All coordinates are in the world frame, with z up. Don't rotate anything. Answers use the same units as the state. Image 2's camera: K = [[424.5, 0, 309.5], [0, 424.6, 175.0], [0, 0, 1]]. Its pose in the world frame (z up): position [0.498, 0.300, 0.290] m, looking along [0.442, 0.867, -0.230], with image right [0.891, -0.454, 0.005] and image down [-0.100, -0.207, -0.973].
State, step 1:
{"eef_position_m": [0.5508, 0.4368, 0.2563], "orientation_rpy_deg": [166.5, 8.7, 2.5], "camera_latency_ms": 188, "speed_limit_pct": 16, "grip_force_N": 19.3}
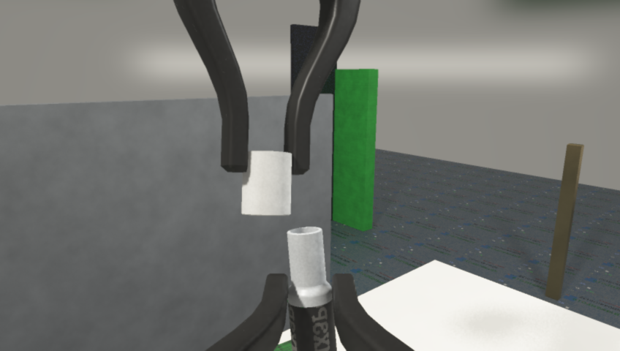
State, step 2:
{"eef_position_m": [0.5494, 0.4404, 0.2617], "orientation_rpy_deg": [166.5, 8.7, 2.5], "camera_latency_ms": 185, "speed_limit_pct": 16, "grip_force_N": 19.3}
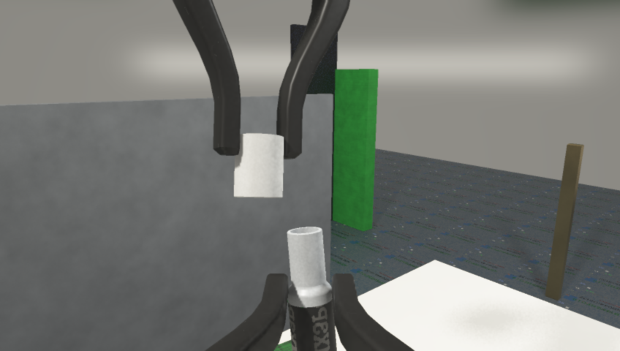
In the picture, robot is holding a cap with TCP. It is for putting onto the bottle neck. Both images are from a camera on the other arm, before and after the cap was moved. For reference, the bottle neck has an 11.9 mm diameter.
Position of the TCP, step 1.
[0.5508, 0.4368, 0.2563]
